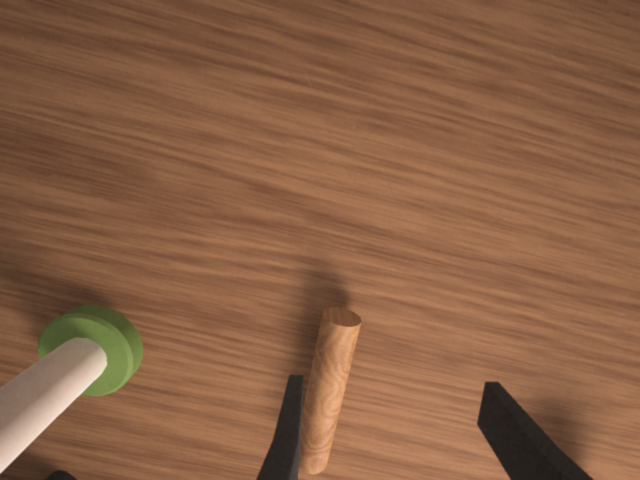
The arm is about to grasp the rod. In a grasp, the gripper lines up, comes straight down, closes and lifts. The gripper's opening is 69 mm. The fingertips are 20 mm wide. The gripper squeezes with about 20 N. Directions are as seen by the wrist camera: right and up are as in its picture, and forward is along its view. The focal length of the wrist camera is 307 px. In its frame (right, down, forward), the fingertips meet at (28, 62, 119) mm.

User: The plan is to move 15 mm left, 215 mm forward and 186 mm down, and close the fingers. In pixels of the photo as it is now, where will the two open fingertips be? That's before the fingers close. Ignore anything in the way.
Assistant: (300, 467) and (363, 469)

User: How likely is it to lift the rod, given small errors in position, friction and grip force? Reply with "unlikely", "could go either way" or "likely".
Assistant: unlikely
